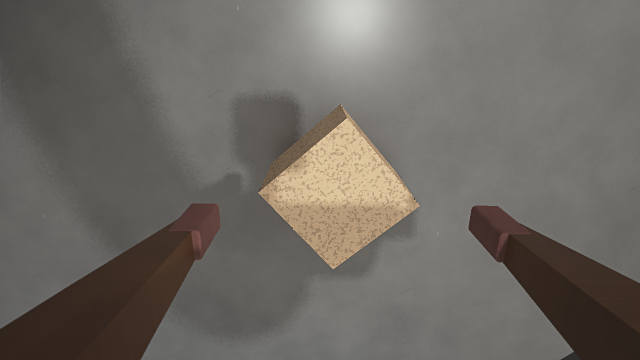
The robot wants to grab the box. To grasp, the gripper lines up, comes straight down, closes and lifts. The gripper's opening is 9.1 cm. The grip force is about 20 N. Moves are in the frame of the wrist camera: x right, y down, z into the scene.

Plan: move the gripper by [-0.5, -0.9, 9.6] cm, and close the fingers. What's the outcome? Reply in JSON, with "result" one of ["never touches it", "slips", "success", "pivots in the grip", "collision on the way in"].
{"result": "collision on the way in"}

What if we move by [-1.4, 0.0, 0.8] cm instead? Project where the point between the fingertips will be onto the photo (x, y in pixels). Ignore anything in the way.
[306, 215]

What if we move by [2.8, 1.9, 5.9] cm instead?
[389, 240]

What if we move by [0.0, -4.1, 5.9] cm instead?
[336, 129]

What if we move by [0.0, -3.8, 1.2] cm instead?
[342, 119]

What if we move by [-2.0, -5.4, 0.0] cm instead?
[290, 67]

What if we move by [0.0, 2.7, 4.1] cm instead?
[338, 264]

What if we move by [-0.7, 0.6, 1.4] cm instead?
[324, 227]

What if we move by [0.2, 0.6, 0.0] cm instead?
[349, 233]
